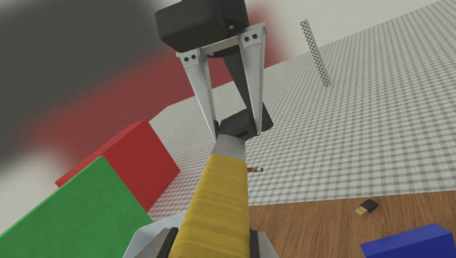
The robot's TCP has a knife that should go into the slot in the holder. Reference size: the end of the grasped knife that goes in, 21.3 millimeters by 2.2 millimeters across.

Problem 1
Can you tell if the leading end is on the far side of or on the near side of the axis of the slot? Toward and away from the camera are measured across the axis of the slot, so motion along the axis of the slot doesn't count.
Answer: Near side

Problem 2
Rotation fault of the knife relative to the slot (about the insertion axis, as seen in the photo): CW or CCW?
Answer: CW

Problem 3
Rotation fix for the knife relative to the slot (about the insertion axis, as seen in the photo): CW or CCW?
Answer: CCW

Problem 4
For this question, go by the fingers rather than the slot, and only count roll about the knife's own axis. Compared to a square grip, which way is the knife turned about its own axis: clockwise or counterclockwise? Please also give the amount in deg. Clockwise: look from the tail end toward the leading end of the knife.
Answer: Clockwise, 14°

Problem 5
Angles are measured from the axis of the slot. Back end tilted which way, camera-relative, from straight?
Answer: Toward the camera.

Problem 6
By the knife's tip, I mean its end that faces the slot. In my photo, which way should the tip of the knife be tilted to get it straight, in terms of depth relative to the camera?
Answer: Toward the camera
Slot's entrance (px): x=235, y=137
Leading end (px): x=232, y=136
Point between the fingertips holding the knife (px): x=214, y=239
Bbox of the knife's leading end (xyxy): [226, 134, 237, 138]
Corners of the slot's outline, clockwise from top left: x=223, y=141, x=246, y=130, x=248, y=133, x=224, y=144
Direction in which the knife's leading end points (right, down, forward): [0.05, -0.20, 0.98]
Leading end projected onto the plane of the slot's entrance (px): x=232, y=132
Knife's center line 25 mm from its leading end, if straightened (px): x=230, y=148
